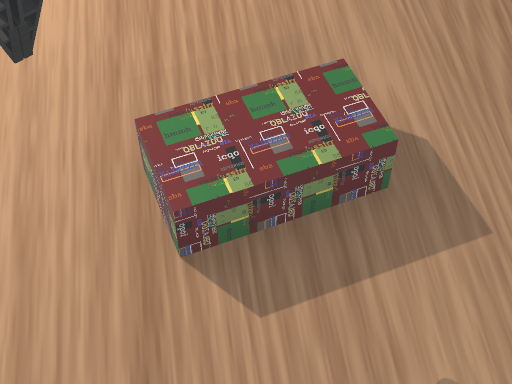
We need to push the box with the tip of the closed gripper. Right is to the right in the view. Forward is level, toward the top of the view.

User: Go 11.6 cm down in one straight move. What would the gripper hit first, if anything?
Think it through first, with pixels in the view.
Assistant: Path of the gripper's tip: [17, 51] to [58, 172]
Height above the table: 16.5 cm to 4.9 cm
Nothing is in the way.
Answer: Nothing
